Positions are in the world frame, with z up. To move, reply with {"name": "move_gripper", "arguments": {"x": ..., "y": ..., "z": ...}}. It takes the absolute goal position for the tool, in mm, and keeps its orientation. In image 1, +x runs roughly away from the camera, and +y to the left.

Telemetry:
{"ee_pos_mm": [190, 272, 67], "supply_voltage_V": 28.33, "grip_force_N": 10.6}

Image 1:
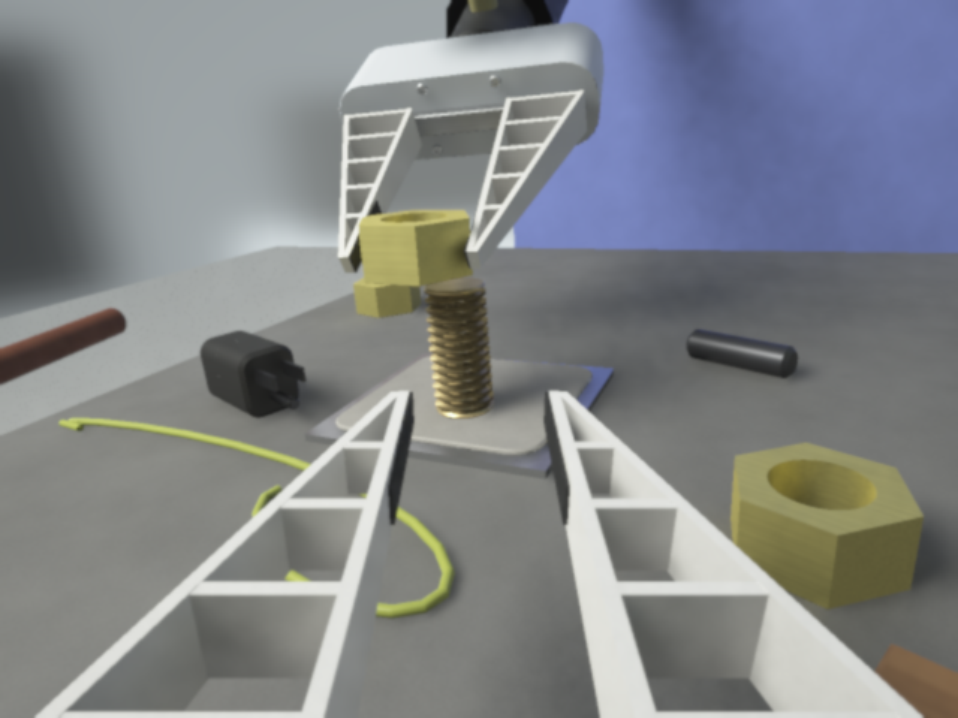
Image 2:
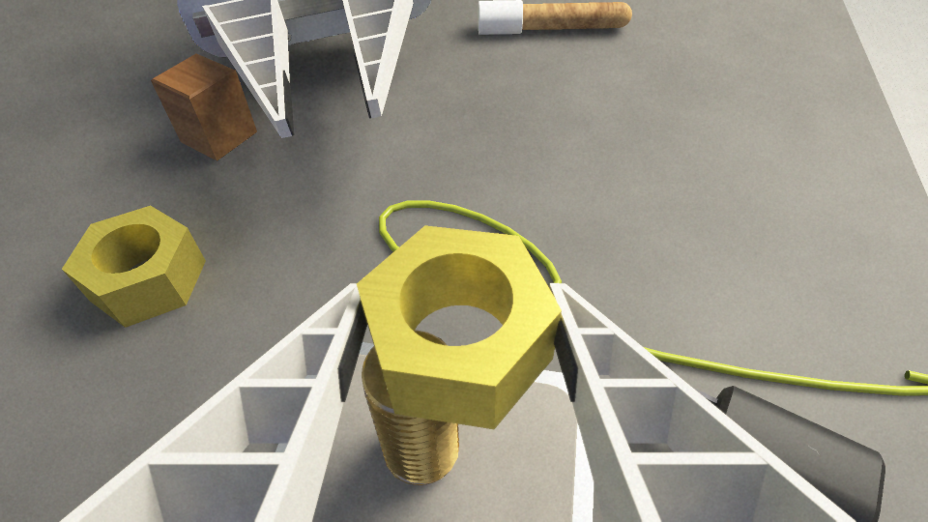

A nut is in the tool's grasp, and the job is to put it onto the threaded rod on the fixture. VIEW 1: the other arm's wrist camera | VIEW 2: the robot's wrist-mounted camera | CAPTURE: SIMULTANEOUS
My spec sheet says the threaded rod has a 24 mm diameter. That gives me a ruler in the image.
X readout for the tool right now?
190
